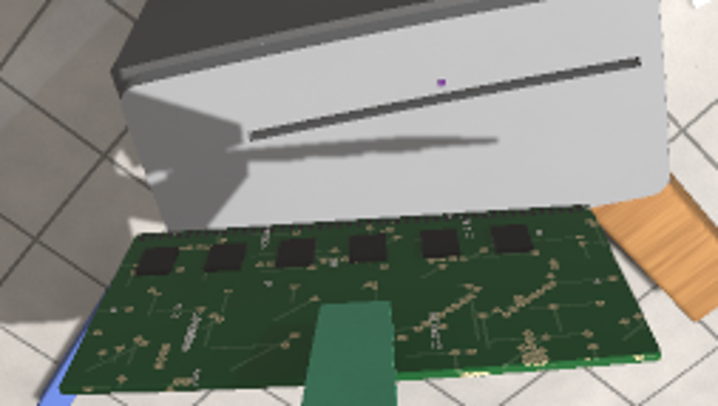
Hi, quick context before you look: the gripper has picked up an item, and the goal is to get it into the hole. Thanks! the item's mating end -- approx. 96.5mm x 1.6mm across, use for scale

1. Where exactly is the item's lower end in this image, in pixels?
(360, 222)
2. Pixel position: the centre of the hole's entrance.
(444, 97)
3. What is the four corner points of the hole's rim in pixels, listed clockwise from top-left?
(252, 131), (634, 57), (635, 67), (255, 140)
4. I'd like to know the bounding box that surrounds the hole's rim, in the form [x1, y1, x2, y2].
[252, 57, 635, 140]
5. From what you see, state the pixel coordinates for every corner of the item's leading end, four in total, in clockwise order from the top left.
(147, 232), (577, 204), (577, 211), (148, 239)
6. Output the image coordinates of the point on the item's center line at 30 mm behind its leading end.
(358, 290)
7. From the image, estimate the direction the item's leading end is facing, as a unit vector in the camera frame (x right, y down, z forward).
[0.01, -0.41, 0.91]
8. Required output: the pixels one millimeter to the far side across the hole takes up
3.7
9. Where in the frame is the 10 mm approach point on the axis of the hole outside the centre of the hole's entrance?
(448, 116)
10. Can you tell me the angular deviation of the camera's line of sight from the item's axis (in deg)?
24 degrees
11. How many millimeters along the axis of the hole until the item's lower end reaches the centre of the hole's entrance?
40 mm
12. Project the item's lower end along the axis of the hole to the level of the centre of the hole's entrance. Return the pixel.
(358, 132)
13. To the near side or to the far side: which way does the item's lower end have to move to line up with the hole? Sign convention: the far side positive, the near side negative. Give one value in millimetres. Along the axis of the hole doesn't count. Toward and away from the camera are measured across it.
-7
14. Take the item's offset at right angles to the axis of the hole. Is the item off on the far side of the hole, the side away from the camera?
Yes
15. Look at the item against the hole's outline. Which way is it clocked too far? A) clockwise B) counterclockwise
A
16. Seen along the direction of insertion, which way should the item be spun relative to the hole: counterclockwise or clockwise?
It should be spun counterclockwise.
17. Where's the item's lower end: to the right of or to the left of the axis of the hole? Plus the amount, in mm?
Left, 22 mm
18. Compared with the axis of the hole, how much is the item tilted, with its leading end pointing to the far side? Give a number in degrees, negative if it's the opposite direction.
9
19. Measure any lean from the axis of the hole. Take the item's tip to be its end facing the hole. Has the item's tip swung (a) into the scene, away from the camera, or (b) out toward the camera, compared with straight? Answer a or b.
a
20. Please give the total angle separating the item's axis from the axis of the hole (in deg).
9 degrees
